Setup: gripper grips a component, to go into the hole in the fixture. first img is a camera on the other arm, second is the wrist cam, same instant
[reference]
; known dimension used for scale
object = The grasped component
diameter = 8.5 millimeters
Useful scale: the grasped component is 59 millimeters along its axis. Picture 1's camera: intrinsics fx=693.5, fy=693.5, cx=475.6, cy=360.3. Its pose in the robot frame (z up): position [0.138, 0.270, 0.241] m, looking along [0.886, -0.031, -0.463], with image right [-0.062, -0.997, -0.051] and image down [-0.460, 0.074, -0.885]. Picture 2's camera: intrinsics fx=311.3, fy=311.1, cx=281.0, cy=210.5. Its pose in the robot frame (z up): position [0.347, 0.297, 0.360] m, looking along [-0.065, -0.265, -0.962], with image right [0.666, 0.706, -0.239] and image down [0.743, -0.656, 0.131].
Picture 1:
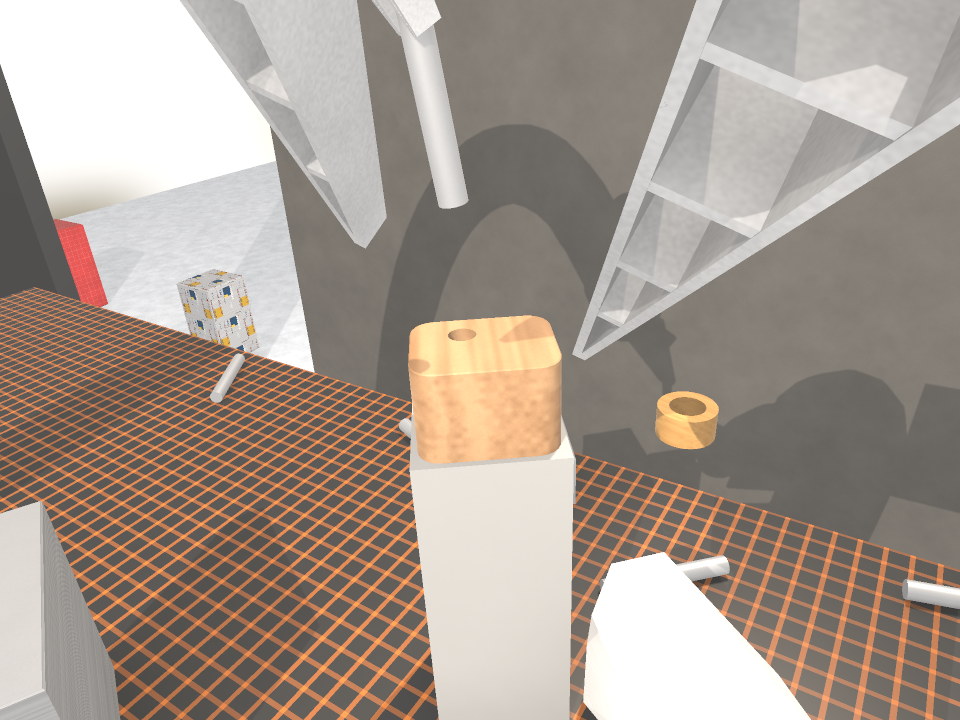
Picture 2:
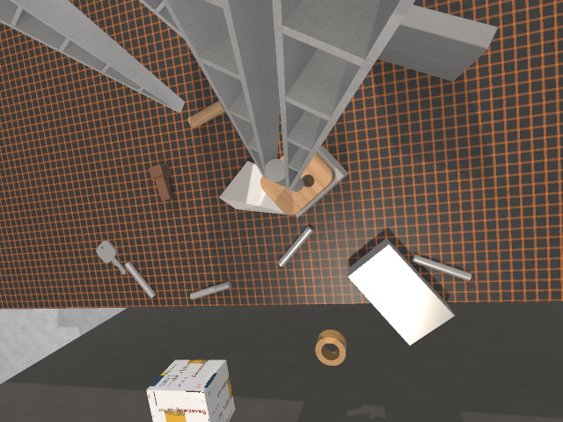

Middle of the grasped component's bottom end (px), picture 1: [453, 202]
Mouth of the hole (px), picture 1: [462, 334]
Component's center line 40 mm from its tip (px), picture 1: [421, 50]
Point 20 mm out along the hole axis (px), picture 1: [457, 273]
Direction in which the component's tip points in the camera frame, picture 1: [0.18, 0.84, 0.51]
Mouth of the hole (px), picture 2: [307, 181]
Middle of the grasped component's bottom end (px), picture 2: [296, 183]
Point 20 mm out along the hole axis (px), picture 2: [302, 182]
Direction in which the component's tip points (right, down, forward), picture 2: [0.17, 0.00, 0.98]
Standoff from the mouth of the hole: 40.8 mm
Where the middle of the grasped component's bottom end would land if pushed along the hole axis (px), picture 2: [307, 181]
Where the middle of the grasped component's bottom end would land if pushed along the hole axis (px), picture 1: [462, 334]

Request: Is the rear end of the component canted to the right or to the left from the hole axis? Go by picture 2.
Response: Right

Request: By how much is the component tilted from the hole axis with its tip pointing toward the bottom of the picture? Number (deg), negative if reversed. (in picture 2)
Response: 8

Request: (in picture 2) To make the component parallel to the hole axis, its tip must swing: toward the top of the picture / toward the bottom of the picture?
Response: Up
